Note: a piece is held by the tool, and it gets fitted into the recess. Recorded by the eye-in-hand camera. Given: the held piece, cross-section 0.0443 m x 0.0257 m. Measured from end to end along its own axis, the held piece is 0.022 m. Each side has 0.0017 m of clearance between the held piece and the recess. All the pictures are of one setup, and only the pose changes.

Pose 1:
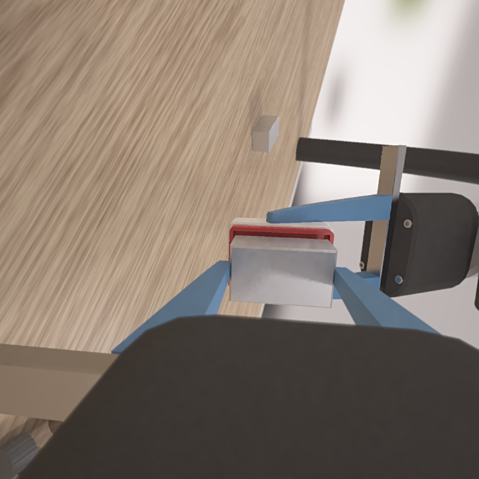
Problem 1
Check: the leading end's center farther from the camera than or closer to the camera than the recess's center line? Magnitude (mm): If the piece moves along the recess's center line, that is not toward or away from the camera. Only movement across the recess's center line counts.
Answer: 0.0 mm
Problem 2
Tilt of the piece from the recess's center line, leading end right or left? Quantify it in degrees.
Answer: 0 degrees
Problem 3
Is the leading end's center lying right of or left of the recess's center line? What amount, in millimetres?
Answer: 0.0 mm
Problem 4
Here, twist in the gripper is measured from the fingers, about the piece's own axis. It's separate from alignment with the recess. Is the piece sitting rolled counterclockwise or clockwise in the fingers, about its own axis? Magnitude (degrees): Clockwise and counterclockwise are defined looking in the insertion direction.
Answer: 0 degrees
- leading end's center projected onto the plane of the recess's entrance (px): (279, 261)

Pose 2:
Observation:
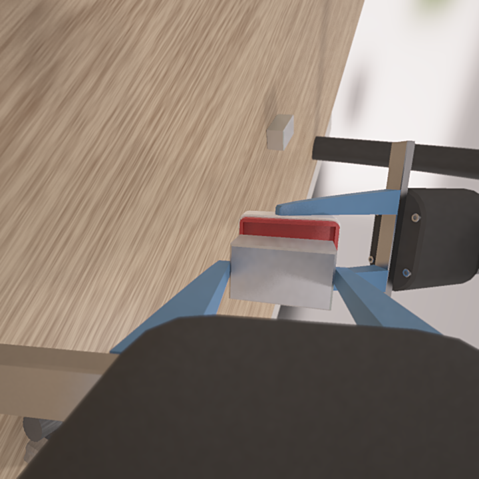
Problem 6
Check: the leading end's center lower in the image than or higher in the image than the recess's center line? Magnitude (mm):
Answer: lower, 3.0 mm
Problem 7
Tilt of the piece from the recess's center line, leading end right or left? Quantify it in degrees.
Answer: right, 3 degrees
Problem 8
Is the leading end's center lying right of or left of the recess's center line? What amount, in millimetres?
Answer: left, 1.5 mm
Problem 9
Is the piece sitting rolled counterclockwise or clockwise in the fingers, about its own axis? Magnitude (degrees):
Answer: 0 degrees
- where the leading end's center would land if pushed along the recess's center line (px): (283, 256)

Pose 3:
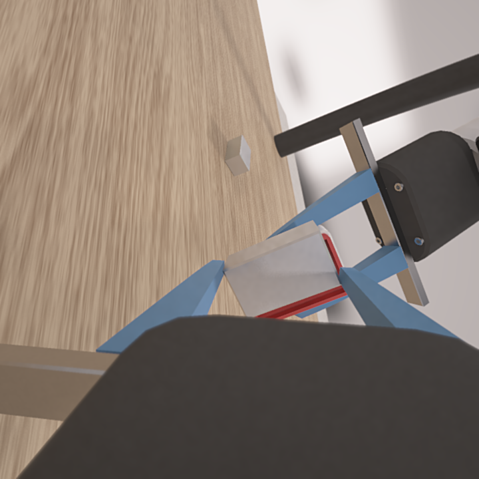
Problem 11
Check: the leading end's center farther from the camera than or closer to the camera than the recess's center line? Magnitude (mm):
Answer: closer, 13.2 mm
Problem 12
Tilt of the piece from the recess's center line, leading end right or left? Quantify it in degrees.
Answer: right, 1 degree
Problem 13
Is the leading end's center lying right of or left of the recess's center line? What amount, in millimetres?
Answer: left, 4.2 mm
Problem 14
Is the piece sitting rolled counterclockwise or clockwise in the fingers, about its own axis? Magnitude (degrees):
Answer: counterclockwise, 27 degrees
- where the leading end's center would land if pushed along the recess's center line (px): (279, 260)

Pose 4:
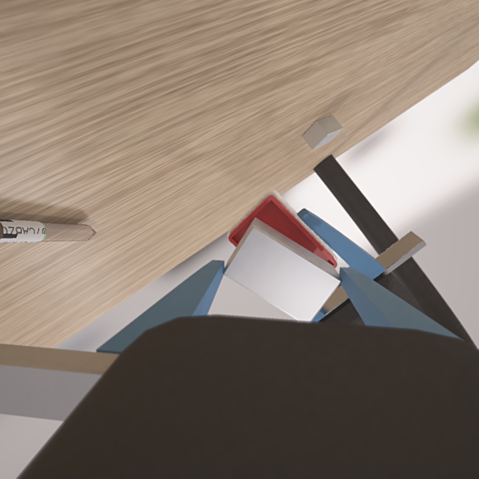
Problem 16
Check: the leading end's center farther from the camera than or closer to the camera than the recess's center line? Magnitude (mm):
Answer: farther, 2.1 mm
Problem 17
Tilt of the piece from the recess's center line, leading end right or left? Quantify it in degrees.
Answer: left, 1 degree
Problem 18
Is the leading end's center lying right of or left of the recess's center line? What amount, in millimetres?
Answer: left, 2.2 mm
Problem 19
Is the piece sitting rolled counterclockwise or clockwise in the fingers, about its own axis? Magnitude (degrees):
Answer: clockwise, 30 degrees
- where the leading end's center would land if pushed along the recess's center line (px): (278, 255)

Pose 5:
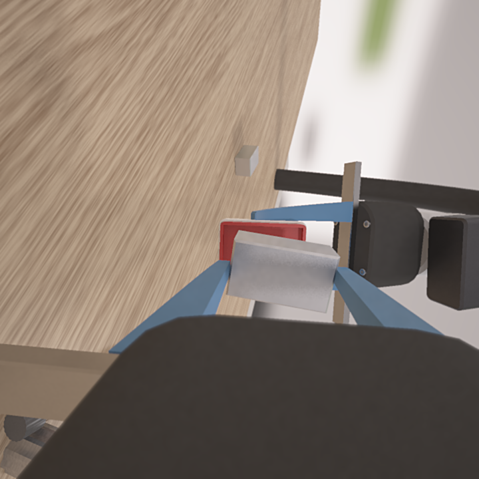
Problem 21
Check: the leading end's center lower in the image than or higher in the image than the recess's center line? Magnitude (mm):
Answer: lower, 1.7 mm
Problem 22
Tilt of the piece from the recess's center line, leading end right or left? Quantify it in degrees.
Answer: right, 4 degrees
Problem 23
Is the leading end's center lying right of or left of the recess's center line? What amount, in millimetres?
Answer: right, 7.0 mm
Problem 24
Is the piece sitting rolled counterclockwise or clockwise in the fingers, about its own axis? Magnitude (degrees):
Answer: clockwise, 7 degrees
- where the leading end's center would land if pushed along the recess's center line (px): (273, 253)

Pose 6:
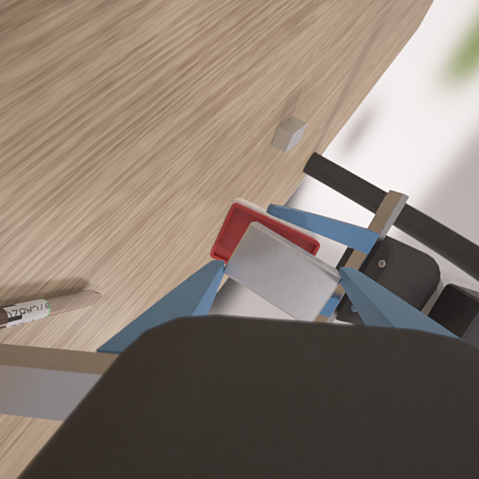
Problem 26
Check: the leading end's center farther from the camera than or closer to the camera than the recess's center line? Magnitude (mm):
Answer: farther, 5.9 mm
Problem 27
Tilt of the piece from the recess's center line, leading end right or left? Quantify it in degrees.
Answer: right, 5 degrees
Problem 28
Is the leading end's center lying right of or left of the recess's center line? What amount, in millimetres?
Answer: right, 9.1 mm
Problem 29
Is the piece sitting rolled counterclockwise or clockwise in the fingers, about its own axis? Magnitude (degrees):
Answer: clockwise, 28 degrees
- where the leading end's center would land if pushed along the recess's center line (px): (281, 260)
